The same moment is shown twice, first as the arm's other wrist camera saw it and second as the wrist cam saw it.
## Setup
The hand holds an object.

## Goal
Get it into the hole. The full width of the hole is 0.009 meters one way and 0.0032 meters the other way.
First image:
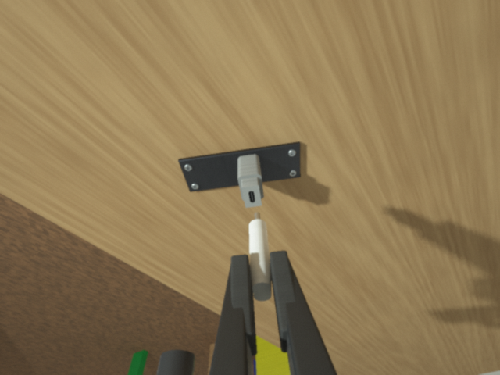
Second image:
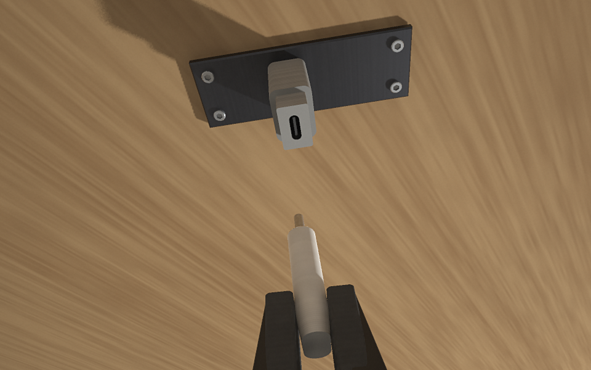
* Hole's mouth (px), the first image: (251, 196)
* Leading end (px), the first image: (257, 218)
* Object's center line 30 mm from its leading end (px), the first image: (261, 278)
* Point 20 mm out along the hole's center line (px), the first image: (253, 222)
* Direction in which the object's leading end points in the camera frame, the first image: [-0.02, -0.61, 0.80]
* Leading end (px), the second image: (299, 223)
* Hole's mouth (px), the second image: (295, 127)
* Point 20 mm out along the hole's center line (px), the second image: (300, 166)
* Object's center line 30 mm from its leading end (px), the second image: (313, 323)
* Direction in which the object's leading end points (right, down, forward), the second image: [-0.10, -0.65, 0.75]
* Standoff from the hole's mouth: 29 mm
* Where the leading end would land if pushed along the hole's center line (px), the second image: (291, 160)
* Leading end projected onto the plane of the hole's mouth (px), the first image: (254, 179)
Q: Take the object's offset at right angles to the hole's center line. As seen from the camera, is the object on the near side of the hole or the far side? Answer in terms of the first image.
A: near
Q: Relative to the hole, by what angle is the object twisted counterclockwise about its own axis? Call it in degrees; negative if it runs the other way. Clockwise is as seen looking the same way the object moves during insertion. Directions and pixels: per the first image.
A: -3
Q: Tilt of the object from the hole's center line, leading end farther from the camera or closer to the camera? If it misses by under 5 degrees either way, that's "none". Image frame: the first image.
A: none
